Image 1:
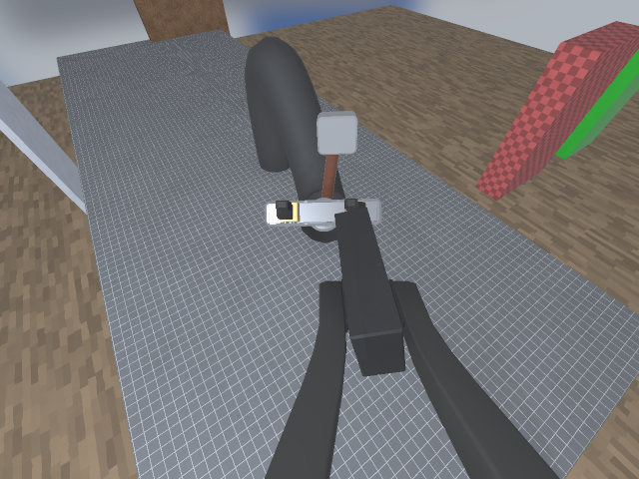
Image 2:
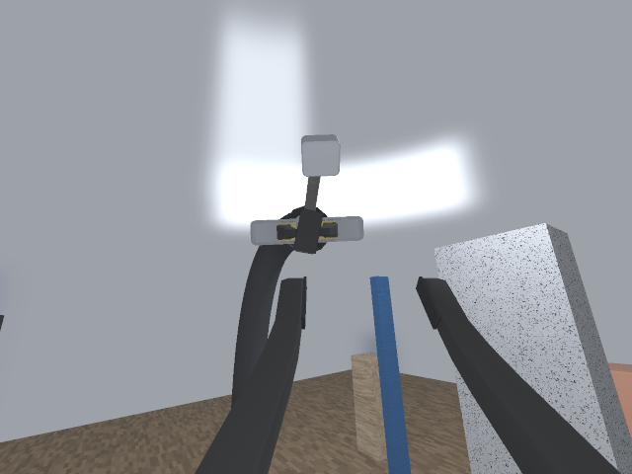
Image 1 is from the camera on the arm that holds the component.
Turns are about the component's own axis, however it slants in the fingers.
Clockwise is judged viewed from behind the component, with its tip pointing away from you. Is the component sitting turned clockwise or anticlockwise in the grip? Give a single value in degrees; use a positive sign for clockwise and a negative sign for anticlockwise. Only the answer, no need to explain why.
-14
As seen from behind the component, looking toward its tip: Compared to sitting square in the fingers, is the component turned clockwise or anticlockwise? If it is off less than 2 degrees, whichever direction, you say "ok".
Anticlockwise
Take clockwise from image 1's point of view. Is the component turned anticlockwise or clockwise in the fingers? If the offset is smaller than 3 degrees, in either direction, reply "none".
Anticlockwise
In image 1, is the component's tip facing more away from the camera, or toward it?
Away
